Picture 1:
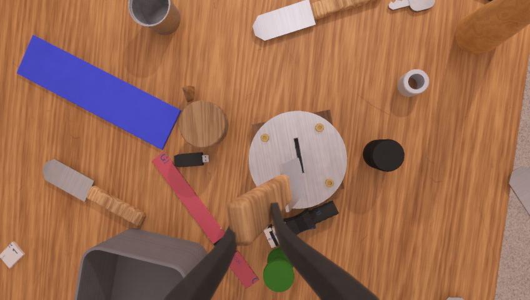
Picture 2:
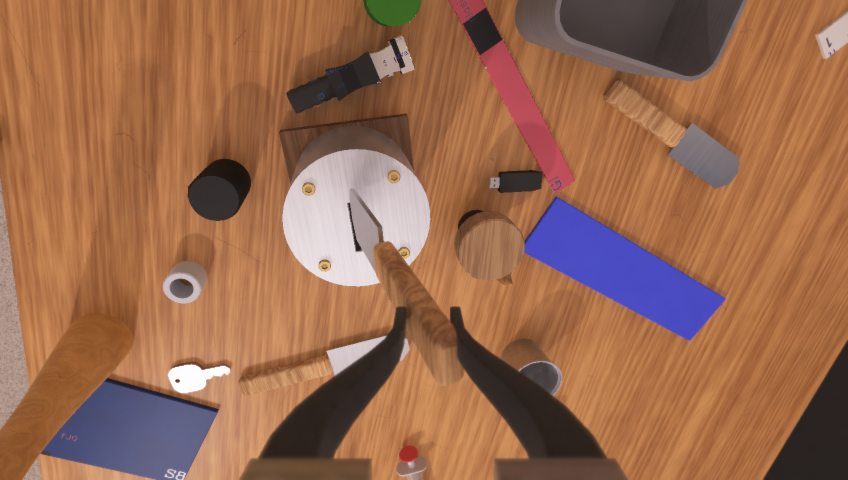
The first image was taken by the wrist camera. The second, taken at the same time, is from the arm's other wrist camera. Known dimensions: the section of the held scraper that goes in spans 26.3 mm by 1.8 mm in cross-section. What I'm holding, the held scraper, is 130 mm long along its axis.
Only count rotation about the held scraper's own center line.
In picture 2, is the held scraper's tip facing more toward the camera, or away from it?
away
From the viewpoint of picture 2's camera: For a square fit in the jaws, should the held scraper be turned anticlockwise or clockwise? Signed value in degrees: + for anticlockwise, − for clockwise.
-4.1
